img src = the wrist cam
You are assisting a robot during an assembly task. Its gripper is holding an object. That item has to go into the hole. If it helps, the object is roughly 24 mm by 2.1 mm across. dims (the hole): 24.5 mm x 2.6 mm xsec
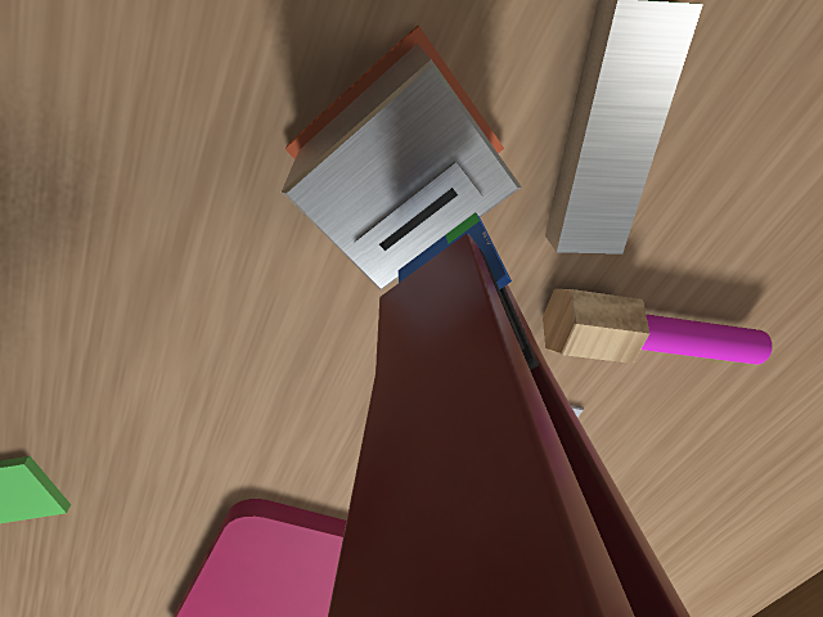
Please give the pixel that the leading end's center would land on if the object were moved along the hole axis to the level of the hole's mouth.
(433, 226)
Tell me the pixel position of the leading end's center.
(438, 244)
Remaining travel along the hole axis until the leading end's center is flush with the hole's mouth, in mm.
10.8 mm
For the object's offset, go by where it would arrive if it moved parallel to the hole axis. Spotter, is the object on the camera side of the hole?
No
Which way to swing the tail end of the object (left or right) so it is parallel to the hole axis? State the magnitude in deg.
0°
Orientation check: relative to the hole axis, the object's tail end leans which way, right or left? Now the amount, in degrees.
0°
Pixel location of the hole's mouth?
(417, 220)
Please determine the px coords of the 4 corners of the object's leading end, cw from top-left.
(397, 270), (475, 211), (480, 218), (403, 275)
